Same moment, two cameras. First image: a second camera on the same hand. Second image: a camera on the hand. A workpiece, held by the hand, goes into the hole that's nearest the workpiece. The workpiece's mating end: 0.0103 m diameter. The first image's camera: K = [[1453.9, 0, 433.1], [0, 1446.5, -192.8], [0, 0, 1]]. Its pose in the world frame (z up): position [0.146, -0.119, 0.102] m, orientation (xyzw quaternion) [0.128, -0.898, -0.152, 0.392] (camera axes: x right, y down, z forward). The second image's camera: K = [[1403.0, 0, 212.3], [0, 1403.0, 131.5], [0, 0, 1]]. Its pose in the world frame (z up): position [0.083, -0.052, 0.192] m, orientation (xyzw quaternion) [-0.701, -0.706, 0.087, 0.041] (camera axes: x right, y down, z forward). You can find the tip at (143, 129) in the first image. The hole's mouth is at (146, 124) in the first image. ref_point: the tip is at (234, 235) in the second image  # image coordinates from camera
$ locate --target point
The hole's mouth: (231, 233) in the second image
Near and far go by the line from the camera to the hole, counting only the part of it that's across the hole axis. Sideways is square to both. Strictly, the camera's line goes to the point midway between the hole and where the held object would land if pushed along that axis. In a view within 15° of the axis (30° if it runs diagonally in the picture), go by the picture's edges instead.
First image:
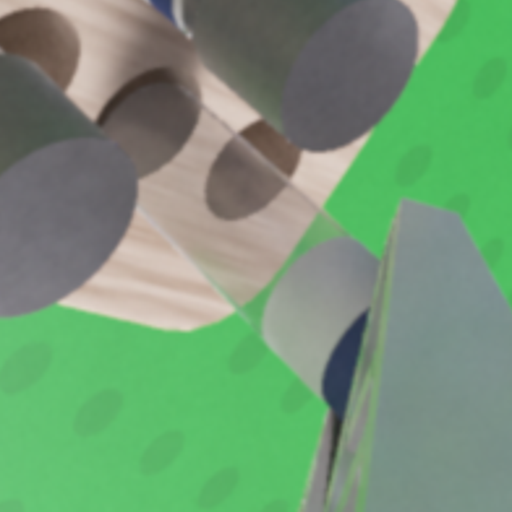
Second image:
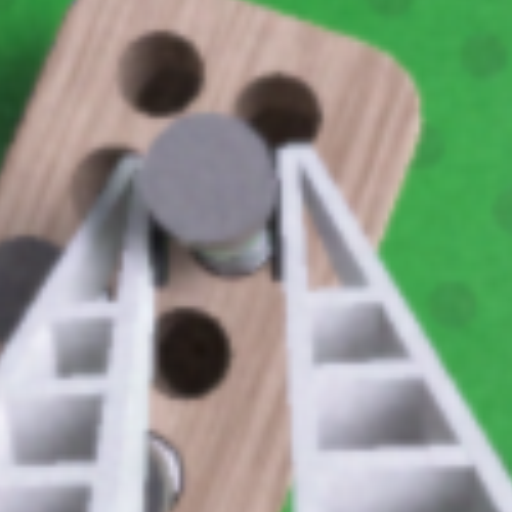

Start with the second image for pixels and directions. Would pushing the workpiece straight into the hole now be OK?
Yes. It's lined up and straight, so push it straight in.
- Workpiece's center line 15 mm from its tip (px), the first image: (241, 222)
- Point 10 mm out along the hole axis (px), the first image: (210, 185)
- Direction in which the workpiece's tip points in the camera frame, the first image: [-0.67, -0.37, 0.65]
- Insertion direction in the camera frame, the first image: [-0.67, -0.37, 0.65]
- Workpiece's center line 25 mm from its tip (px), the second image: (223, 211)
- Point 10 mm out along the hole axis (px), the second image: (227, 224)
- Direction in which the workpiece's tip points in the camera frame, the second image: [0.07, 0.18, 0.98]
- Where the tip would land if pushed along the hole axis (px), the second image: (234, 235)
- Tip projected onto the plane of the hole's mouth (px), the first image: (142, 128)
